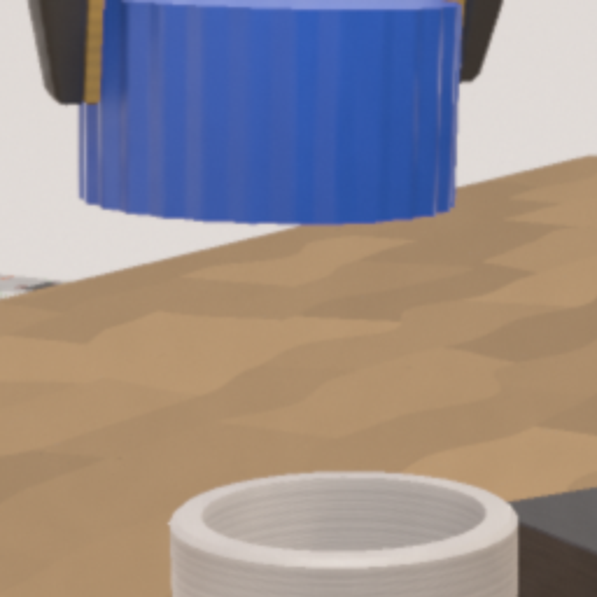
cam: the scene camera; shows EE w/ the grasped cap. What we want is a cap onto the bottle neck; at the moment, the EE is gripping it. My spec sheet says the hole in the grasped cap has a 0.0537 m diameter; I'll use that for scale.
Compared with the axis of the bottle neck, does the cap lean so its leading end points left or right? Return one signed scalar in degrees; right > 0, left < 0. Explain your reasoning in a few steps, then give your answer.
Leading end at (267, 200)
20 mm back along its center line: (269, 66)
If it were straight, that would be at (264, 66)
The difference has a component of 4.7 px right
At about 6.65 px/mm, that's 4.7 / 6.65 = 0.7 mm
Its upper end leans asin(0.7 / 20) = 2° that way, so its leading end points left
Answer: -2
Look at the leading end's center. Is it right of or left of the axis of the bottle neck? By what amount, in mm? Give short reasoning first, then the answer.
Leading end at (267, 200), bottle neck at (344, 512)
Gap along the axis ≈ 43.4 mm
Pushed straight on, it lands at (273, 476)
Its miss has a component of 69.8 px left
Scale that way ≈ 6.5 px/mm
Offset = 69.8 / 6.5 = 10.7 mm
Answer: Left, 10.7 mm
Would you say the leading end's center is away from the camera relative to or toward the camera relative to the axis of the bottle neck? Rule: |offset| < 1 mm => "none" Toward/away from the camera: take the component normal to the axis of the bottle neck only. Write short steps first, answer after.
Leading end at (267, 200), bottle neck at (344, 512)
Gap along the axis ≈ 43.4 mm
Pushed straight on, it lands at (273, 476)
Its miss has a component of 37.6 px away from the camera
Scale that way ≈ 1.64 px/mm
Offset = 37.6 / 1.64 = 22.9 mm
Answer: Away
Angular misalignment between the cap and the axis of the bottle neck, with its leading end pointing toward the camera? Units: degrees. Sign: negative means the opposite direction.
+1
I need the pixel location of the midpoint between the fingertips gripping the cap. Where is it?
(270, 89)
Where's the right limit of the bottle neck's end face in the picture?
(510, 509)
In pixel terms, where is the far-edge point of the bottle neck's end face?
(341, 471)
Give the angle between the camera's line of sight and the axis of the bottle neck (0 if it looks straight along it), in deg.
75°
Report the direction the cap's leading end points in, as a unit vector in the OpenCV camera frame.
[-0.03, 0.96, 0.29]
